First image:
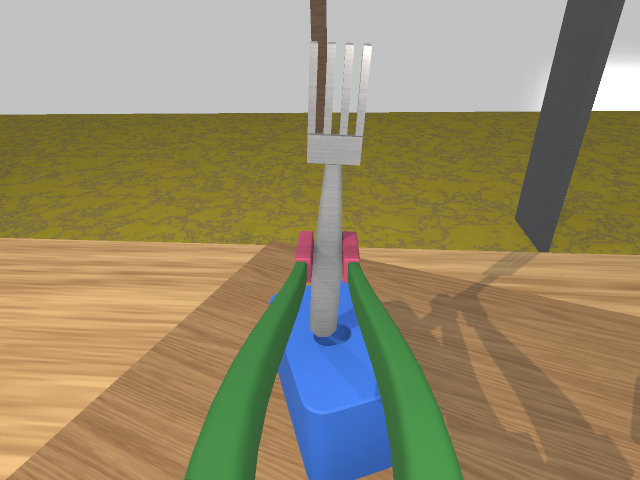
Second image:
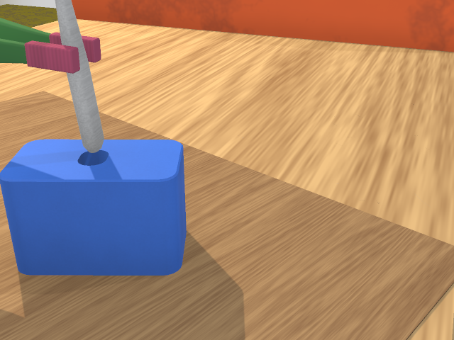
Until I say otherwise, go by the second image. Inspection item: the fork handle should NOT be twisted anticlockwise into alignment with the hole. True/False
False
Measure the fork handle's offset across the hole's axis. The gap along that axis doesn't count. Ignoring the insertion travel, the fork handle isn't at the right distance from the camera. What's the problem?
It's too far from the camera.
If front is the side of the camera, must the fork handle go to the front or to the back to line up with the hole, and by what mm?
To the front, 4.6 mm.
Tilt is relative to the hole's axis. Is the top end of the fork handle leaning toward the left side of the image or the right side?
Left side
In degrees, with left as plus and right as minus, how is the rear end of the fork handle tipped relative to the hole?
+5.0°
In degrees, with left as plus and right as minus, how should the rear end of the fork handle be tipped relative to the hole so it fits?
-5.0°
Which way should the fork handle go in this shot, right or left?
It should go left.
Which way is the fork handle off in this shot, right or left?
It's off to the right.
